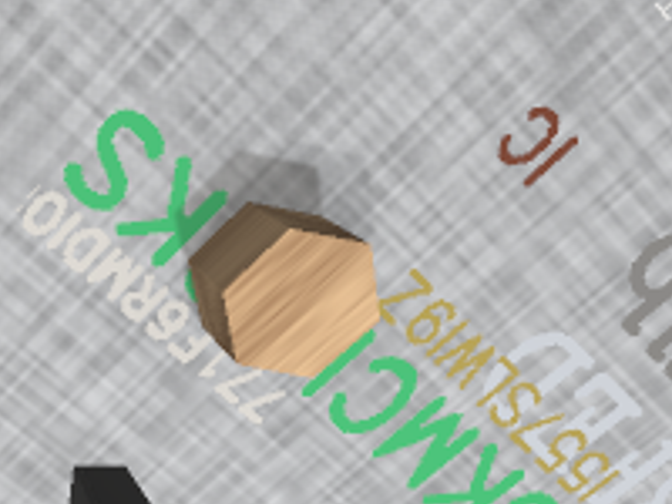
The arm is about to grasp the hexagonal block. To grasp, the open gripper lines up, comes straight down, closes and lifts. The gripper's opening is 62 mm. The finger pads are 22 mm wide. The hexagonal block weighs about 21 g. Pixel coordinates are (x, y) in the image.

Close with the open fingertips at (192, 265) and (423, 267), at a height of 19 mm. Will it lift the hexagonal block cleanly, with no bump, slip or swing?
Yes
